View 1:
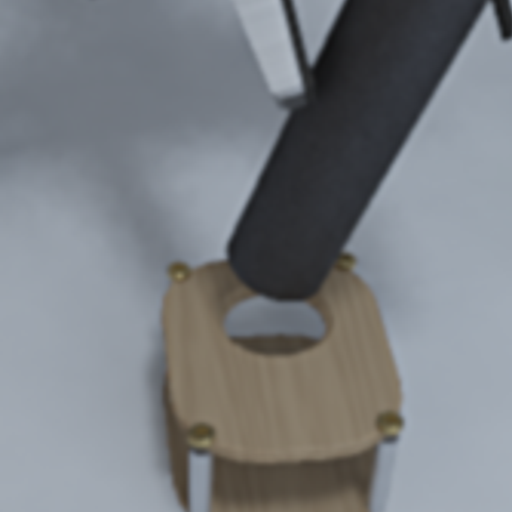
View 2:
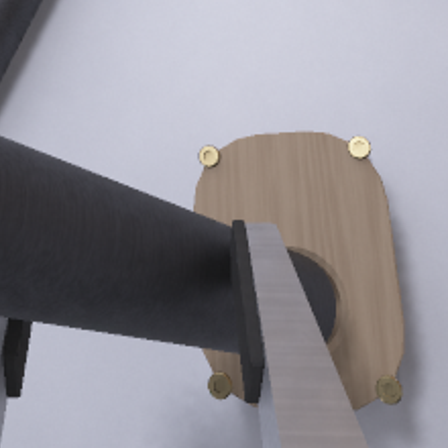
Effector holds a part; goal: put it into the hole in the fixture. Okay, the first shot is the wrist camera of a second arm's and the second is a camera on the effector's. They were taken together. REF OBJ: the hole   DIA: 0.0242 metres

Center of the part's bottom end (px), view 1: (271,269)
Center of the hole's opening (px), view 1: (274,317)
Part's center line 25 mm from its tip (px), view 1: (315,187)
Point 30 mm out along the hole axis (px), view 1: (282,210)
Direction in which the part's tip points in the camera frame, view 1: [-0.29, 0.56, 0.78]
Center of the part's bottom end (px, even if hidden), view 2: (292,306)
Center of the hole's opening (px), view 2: (292,304)
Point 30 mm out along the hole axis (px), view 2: (276,308)
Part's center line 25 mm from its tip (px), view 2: (242,292)
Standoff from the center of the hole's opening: 14.3 mm
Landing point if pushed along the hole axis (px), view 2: (298,304)
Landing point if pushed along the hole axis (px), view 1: (268,317)
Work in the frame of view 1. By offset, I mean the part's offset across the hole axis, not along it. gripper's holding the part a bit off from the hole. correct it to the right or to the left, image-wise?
to the right
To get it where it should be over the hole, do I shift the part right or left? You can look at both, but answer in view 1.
right
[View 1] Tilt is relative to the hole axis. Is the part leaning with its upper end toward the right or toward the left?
Its upper end is leaning toward the right.
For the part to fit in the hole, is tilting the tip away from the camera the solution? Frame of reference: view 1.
No
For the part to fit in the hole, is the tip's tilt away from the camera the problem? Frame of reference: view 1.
Yes
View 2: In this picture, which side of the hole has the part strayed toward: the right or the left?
It has strayed toward the right.
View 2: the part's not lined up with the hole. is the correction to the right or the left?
to the left
